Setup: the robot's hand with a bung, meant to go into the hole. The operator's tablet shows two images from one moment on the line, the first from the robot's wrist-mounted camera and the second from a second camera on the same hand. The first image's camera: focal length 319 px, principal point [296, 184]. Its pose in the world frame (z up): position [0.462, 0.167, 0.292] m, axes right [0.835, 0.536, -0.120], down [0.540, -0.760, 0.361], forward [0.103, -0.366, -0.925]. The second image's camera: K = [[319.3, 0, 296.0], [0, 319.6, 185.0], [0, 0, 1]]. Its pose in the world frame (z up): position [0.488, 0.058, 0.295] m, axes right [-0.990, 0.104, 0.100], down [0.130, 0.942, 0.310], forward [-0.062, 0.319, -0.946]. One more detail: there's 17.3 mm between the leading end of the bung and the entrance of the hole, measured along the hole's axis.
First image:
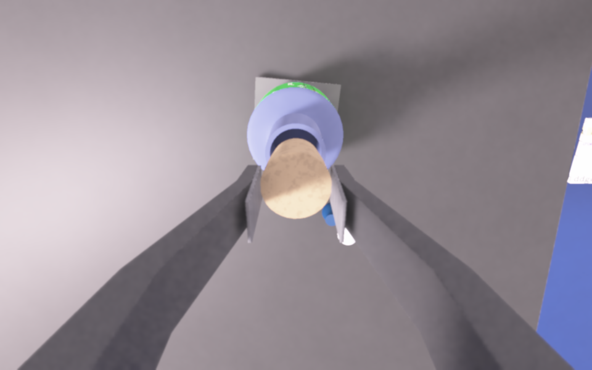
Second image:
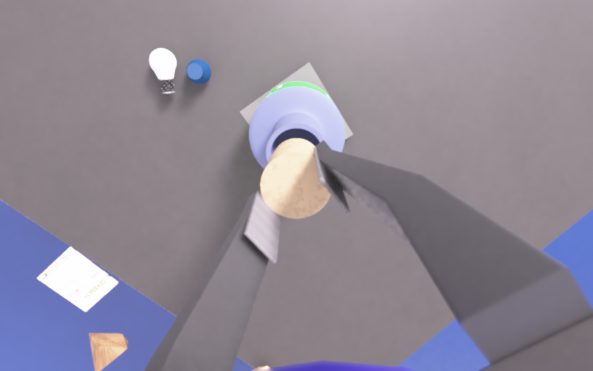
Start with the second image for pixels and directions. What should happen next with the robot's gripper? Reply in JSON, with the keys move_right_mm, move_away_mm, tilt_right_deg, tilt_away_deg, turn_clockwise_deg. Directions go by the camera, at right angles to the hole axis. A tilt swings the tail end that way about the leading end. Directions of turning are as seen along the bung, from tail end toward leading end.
{"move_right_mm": 0.1, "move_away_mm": -0.1, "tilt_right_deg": 0, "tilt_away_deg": 0, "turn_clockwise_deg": 0}
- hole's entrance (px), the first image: [295, 154]
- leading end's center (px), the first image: [296, 162]
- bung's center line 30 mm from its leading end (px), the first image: [296, 179]
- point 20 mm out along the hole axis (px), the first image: [295, 163]
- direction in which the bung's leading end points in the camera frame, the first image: [0.00, -0.37, 0.93]
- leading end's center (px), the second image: [296, 162]
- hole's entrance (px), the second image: [296, 153]
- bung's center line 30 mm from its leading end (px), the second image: [296, 179]
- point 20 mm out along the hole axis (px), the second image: [296, 163]
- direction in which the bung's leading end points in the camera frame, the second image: [0.00, -0.37, 0.93]
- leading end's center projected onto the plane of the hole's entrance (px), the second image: [296, 153]
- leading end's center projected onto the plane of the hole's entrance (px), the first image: [295, 154]
